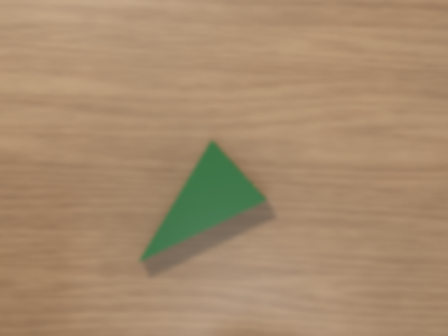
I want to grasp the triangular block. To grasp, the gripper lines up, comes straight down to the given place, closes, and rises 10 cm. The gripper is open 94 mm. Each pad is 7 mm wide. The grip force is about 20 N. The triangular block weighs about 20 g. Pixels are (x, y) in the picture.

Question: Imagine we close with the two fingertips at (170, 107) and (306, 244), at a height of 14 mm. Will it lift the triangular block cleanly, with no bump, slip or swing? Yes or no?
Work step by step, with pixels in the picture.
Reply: Way in: clear.
The fingers overlap it by 3 mm from their tips.
Width at the pads: 39 mm
Once gripped, the pads press on it about 5° from head-on.
Weight: about 20 g
Center of mass: (206, 200), 20 mm horizontally from the middle of where it's gripped
The pads can hold that.
Answer: Yes
